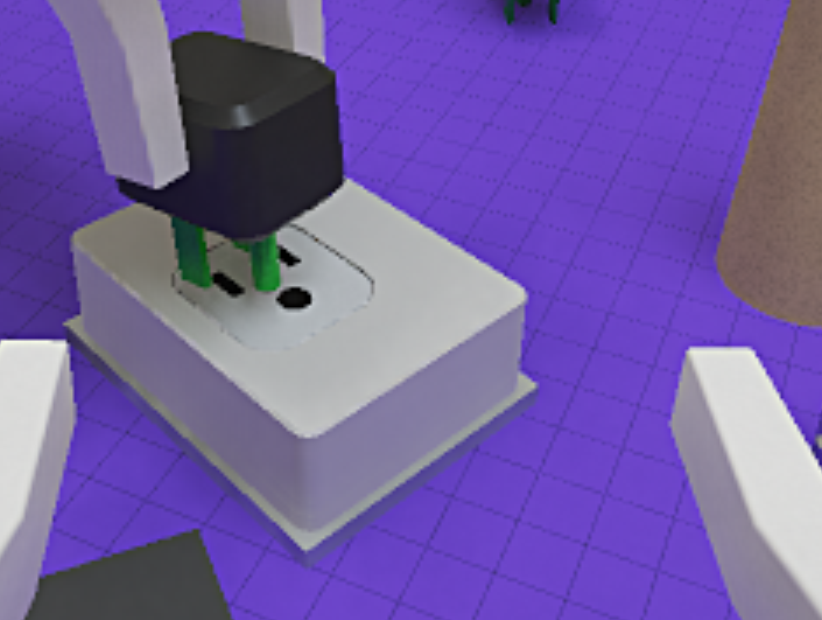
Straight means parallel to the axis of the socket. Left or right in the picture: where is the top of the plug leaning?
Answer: Left
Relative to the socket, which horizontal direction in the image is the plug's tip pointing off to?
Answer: Right
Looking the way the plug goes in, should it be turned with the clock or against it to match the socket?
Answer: With it
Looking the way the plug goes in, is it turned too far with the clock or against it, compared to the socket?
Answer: Against it
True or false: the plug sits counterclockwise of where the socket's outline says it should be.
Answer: True.
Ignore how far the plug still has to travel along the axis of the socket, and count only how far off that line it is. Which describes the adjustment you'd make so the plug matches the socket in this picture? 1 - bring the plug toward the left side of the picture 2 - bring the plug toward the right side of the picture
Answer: 2
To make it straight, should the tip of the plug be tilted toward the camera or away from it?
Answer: The tip should be tilted 7° away from the camera.
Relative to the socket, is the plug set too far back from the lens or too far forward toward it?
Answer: Too far forward toward the lens, 1.8 mm.
